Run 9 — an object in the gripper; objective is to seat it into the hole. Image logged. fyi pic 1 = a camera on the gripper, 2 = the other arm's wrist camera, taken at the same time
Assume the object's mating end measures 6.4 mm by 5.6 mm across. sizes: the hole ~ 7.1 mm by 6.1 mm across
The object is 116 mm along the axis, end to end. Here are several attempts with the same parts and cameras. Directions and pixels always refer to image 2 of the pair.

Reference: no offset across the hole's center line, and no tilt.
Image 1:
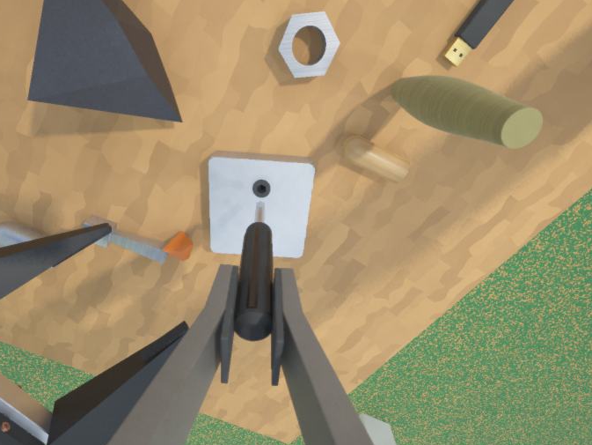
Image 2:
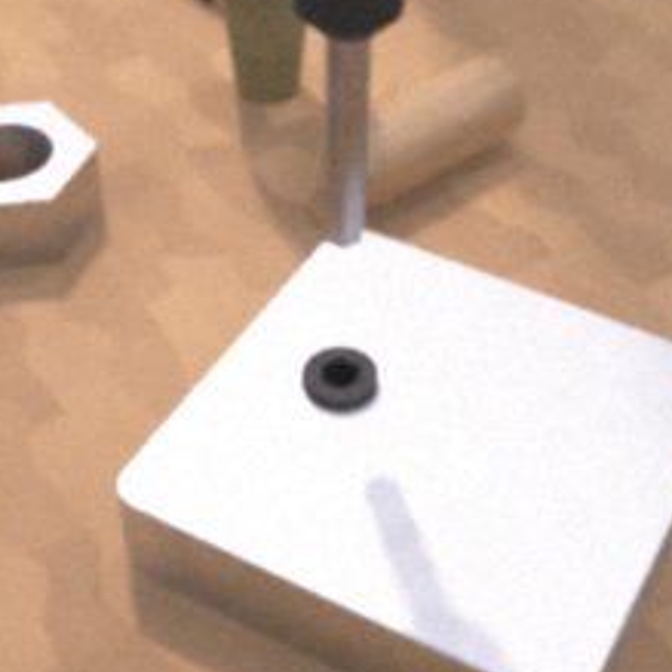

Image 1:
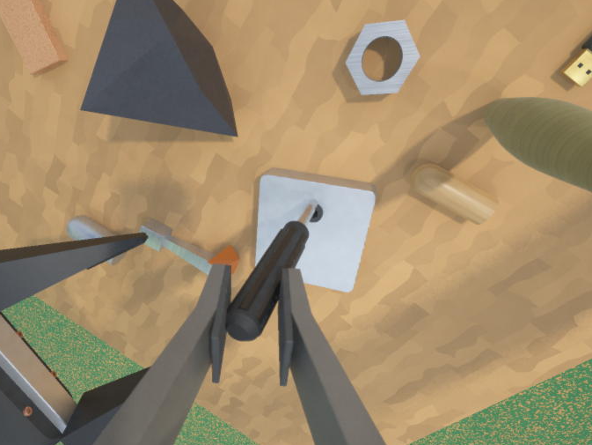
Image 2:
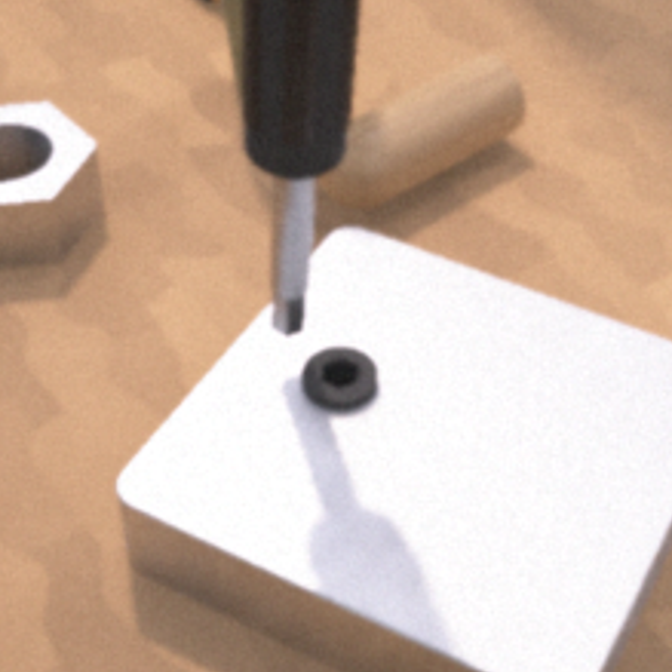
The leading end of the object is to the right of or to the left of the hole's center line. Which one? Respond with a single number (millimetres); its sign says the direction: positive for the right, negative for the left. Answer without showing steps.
-8.6

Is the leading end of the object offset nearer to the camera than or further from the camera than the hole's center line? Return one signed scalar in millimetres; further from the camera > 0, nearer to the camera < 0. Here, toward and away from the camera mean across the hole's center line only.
5.2

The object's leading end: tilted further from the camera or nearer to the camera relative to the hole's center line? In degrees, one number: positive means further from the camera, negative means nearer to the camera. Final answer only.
5.6

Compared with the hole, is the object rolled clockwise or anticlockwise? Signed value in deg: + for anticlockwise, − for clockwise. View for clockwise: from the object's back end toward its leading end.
-6.9

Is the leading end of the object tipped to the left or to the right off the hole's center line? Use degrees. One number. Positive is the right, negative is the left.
-2.2

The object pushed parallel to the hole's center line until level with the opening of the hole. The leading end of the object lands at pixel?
(288, 350)

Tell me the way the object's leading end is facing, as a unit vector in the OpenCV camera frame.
[-0.05, 0.64, 0.77]

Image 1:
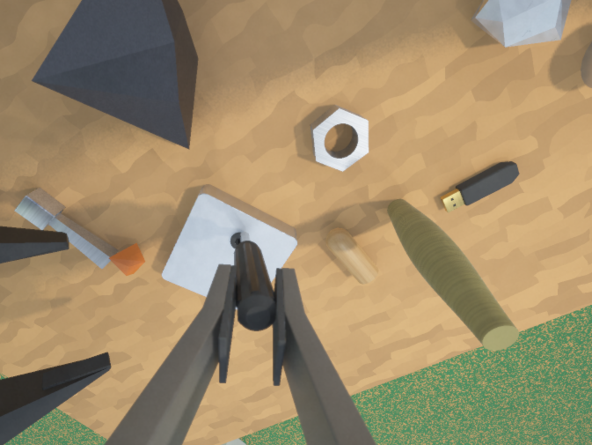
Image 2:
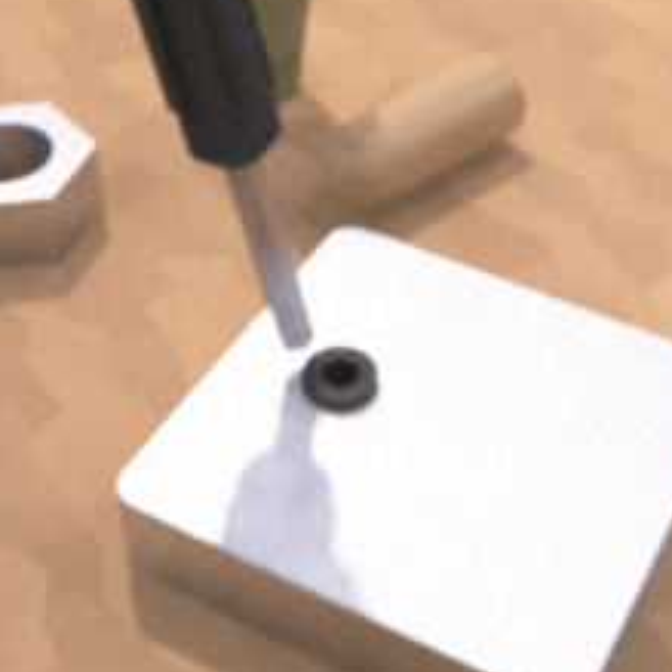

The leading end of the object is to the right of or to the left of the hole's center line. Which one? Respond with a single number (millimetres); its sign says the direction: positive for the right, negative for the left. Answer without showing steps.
-7.0

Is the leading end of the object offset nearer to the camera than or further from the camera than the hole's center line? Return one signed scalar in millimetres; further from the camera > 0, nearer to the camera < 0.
3.9

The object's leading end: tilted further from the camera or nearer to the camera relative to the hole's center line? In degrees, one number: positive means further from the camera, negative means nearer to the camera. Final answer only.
-6.7

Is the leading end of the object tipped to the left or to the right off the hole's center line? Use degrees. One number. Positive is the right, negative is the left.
13.6

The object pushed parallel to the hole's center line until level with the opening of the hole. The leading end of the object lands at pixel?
(298, 355)

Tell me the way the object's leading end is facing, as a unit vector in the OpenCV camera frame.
[0.22, 0.77, 0.60]

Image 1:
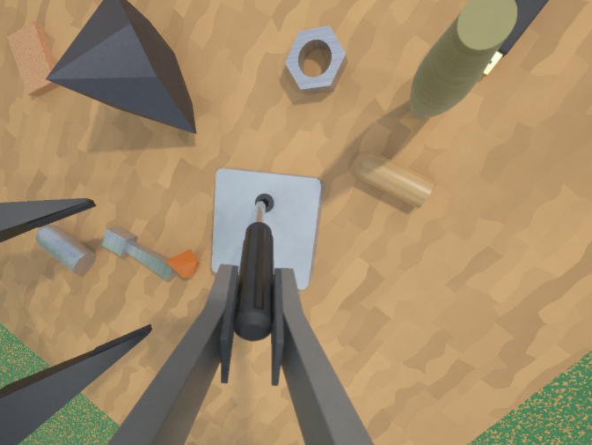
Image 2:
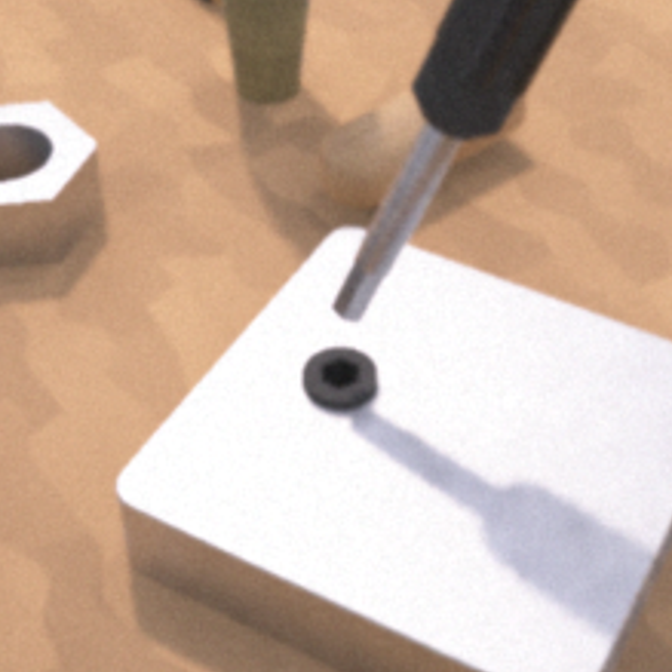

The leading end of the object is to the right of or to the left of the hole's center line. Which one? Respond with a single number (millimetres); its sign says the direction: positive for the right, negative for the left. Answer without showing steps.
0.7

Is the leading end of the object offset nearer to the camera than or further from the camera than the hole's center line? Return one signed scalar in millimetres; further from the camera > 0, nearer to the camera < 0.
1.5

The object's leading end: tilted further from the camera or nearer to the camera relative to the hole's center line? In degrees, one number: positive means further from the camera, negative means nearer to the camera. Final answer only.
-9.2

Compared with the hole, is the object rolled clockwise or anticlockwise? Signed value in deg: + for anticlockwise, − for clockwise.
-20.9

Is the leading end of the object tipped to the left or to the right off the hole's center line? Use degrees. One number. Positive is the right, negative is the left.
-22.5

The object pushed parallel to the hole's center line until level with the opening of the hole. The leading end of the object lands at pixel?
(344, 366)

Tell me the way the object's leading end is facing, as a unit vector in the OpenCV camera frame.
[-0.40, 0.74, 0.54]

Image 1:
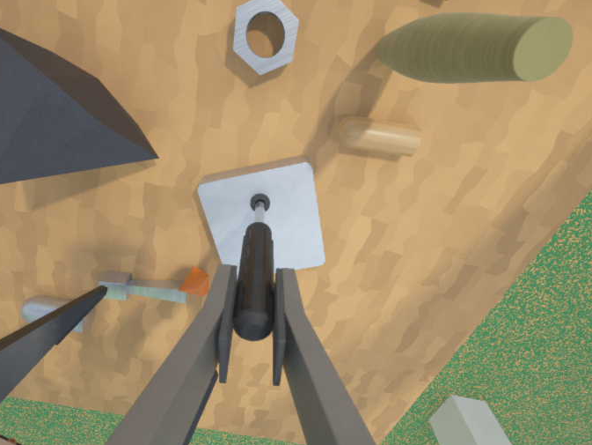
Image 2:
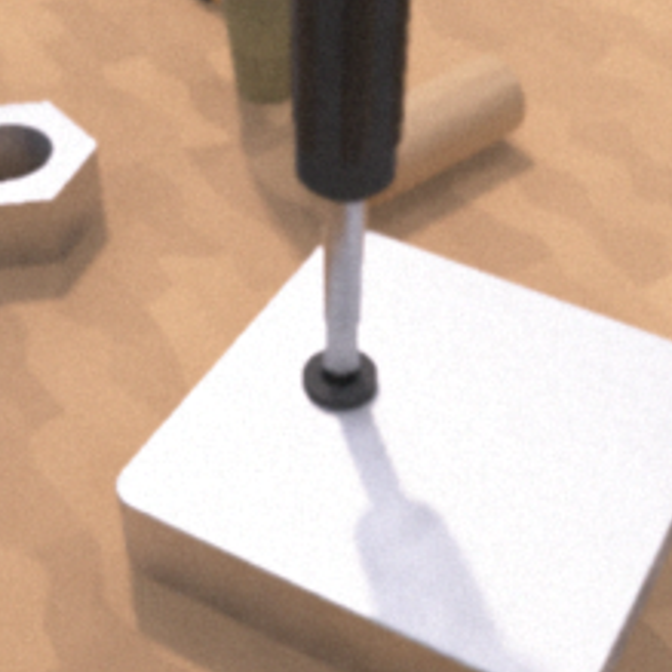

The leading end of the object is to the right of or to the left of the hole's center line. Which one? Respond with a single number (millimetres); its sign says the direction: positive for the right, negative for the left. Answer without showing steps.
0.1

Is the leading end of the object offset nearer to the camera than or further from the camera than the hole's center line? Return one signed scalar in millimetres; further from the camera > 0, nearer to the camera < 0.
0.2

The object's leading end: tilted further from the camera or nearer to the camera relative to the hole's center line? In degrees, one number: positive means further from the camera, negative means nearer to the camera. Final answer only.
-0.1

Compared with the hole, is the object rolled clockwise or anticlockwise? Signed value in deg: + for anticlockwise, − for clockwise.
0.0

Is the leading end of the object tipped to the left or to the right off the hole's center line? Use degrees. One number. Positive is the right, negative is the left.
-0.1

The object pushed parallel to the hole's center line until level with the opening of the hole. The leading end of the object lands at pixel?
(340, 372)

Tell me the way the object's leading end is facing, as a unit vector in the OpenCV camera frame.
[-0.02, 0.71, 0.70]

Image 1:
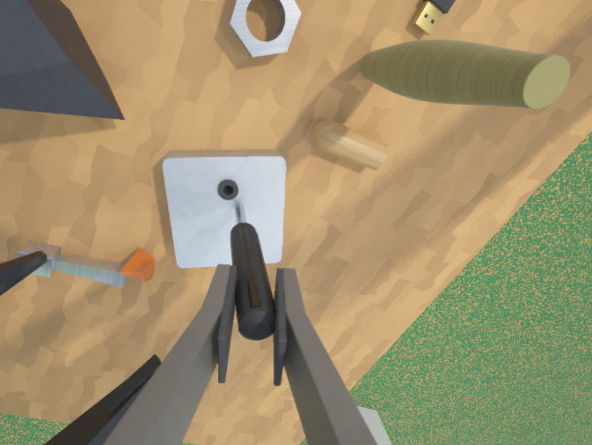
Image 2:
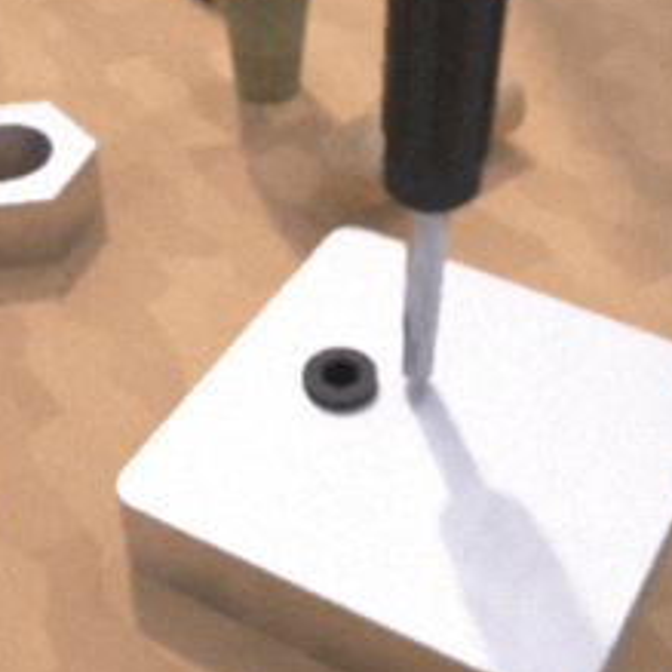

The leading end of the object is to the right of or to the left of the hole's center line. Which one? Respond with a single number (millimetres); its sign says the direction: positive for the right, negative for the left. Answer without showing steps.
12.6

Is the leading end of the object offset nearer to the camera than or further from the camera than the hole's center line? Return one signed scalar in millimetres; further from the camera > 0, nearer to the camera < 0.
1.3

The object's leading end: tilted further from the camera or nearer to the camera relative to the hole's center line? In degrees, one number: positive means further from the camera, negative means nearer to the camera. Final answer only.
0.0

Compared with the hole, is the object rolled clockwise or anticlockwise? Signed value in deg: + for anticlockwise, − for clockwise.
-2.8

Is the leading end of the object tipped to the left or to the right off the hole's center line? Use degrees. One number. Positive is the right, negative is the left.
0.0

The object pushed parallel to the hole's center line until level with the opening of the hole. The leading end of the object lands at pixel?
(416, 371)

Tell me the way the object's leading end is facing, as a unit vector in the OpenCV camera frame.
[-0.01, 0.71, 0.70]
